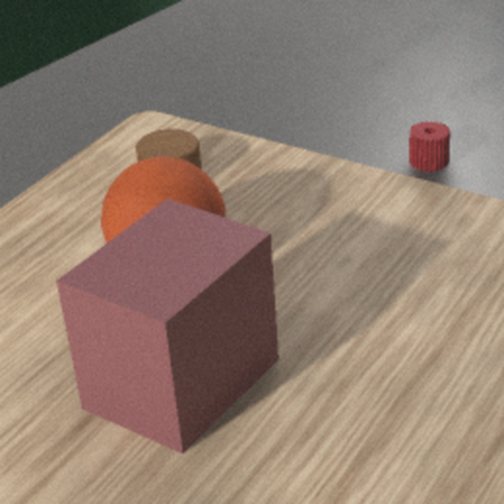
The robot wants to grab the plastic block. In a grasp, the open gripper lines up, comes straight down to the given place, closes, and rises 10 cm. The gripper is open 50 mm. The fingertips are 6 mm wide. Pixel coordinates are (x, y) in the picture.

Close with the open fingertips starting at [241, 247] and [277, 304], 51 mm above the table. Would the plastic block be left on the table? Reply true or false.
true
